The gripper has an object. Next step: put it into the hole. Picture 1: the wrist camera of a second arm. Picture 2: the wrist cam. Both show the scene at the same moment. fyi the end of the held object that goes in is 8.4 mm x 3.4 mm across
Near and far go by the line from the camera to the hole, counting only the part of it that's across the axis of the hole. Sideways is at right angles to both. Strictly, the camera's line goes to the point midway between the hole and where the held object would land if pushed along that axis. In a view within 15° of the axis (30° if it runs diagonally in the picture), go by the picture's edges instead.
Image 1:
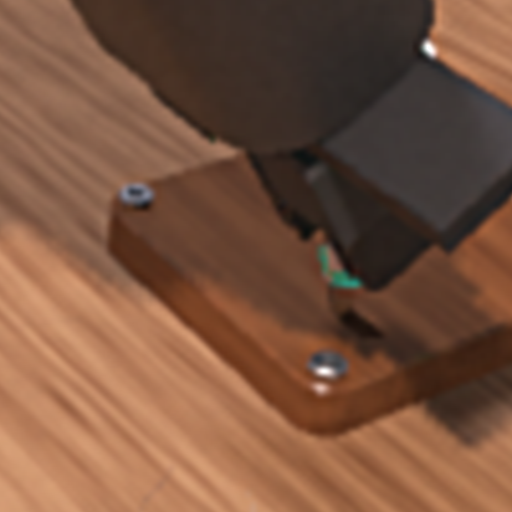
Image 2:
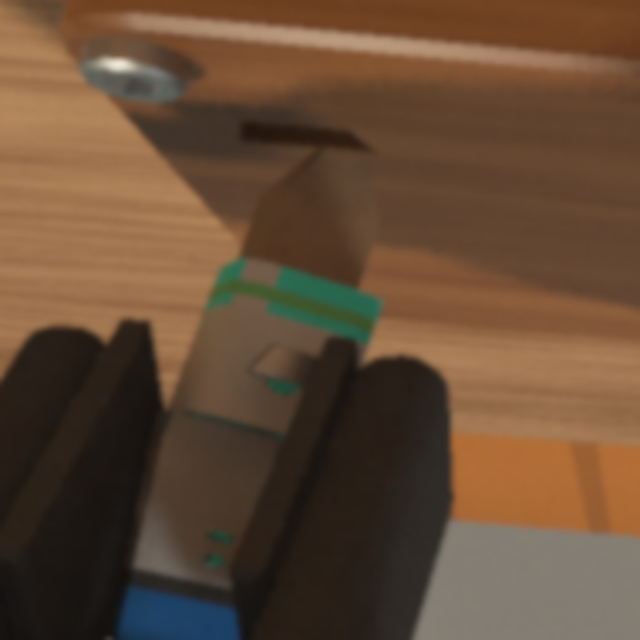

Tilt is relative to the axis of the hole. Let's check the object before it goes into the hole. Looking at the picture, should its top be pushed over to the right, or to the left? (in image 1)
Left
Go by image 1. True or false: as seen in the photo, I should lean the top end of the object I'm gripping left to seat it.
True
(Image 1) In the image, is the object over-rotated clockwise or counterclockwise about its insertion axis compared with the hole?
clockwise
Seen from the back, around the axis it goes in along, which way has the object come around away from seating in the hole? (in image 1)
Clockwise
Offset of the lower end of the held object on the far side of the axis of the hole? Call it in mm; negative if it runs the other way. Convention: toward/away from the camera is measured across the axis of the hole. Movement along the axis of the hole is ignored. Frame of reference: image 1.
1.1
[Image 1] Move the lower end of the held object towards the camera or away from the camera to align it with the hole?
towards
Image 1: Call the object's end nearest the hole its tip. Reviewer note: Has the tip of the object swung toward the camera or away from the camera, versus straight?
The tip has swung 4° away from the camera.
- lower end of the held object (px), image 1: (334, 306)
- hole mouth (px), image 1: (358, 323)
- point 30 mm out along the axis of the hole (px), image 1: (385, 180)
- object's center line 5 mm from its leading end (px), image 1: (341, 285)
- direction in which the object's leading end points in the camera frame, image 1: [-0.11, 0.75, 0.66]
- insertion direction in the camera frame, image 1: [-0.04, 0.80, 0.59]
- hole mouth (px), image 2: (301, 136)
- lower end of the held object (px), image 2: (345, 157)
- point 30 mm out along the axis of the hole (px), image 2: (193, 580)
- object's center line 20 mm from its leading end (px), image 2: (244, 446)
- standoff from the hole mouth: 2.0 mm
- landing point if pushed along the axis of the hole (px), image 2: (351, 130)
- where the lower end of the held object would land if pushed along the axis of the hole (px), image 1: (332, 315)
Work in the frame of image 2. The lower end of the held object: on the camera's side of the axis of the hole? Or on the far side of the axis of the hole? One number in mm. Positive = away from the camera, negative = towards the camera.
-3.4
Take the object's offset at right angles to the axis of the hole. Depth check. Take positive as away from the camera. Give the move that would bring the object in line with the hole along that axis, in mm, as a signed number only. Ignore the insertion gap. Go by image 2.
+3.4
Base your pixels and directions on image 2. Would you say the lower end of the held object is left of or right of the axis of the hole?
right
